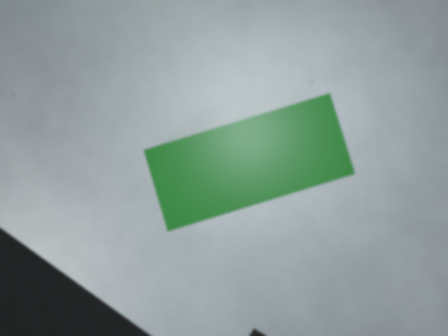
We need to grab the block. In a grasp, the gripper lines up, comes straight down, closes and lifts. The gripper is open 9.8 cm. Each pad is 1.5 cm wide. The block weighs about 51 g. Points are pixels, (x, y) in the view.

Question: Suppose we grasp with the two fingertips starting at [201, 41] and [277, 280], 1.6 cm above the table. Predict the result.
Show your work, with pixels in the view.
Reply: Way in: clear.
The fingers overlap it by 0.9 cm from their tips.
Width at the pads: 3.1 cm
Once gripped, the pads press on it head-on.
Weight: about 51 g
Center of mass: [249, 159], 0.4 cm horizontally from the middle of where it's gripped
The pads can hold that.
Answer: It's held firmly, and lifts cleanly.
